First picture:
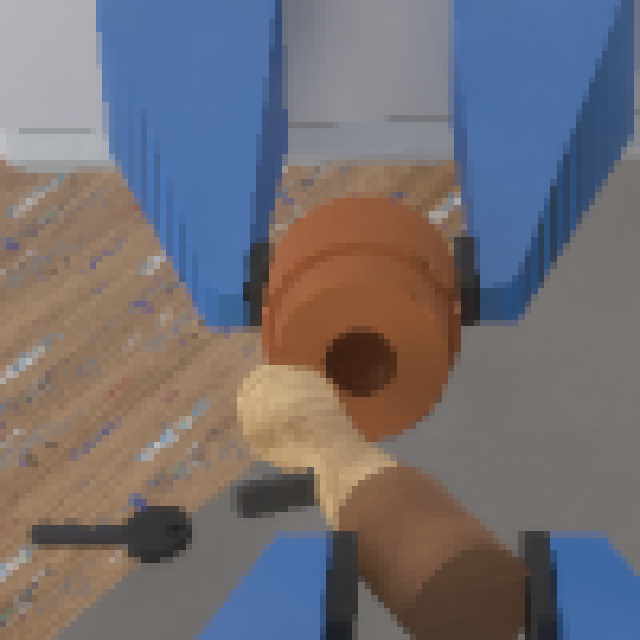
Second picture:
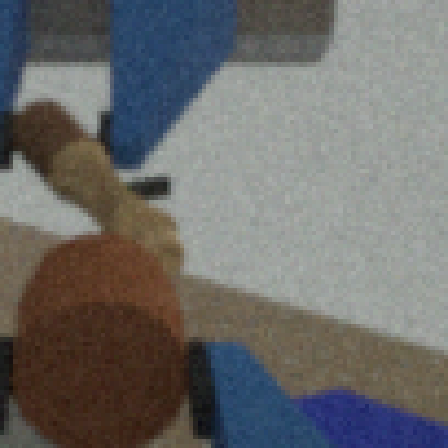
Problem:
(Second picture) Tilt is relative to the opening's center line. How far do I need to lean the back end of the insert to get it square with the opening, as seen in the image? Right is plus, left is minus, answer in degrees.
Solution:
22°
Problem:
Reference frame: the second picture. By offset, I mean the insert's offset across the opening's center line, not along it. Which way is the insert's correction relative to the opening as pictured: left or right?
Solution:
Left
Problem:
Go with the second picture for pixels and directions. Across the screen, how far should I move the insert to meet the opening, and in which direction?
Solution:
10 mm to the left
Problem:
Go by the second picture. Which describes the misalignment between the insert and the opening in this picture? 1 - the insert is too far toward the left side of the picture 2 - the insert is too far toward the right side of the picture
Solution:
2
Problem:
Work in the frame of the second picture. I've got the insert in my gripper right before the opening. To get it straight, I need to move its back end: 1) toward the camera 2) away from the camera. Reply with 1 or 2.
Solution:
2
